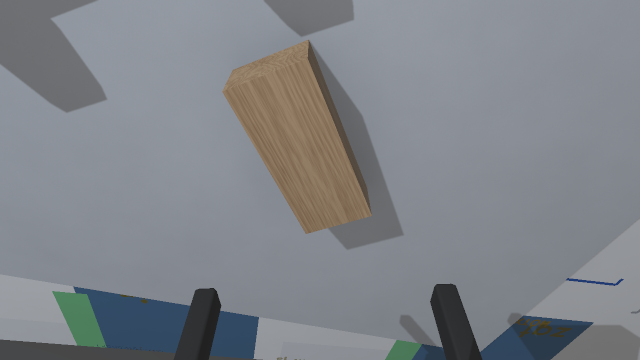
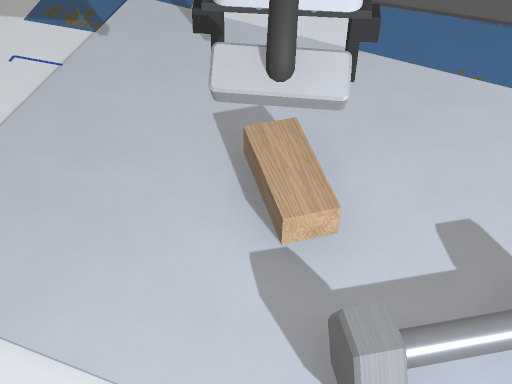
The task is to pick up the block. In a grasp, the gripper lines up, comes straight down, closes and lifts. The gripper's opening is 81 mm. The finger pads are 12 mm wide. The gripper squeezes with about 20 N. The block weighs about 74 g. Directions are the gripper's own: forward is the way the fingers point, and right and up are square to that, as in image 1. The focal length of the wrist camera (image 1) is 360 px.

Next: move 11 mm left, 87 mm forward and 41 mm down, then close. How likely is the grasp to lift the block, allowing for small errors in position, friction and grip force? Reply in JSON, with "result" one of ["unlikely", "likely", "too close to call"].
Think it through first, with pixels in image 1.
Open fingertips: (243, 216) and (369, 213)
Their height above the table: 17 mm
Way in: clear.
The fingers overlap it by 10 mm from their tips.
They meet a corner or a slope.
That's too steep for friction to hold.
Answer: {"result": "unlikely"}

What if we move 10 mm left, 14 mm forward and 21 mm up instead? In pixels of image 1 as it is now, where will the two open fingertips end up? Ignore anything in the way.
(190, 231) and (404, 227)

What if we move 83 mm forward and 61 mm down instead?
(263, 241) and (384, 238)
